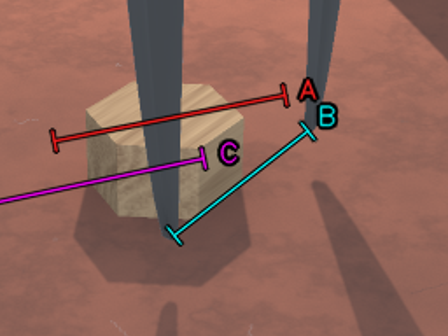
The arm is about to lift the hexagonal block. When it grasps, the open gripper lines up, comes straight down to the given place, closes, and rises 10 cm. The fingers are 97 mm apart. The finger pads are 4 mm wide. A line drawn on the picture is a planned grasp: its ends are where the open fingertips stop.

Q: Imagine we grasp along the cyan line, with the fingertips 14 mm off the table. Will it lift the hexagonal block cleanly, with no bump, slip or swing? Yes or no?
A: No
